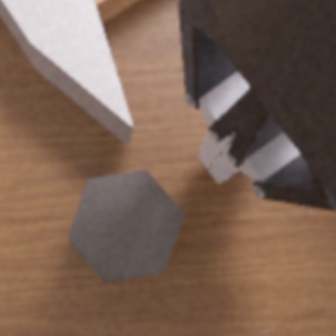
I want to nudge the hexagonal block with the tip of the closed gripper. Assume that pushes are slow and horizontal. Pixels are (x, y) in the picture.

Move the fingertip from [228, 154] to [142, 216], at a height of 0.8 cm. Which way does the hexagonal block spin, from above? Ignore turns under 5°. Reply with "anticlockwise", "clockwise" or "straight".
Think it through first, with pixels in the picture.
In the picture, it goes mostly left.
The center of mass is at [124, 228].
The push's line passes through the center of mass.
Pushing left, through the center of mass, slides it with almost no turn.
Answer: straight
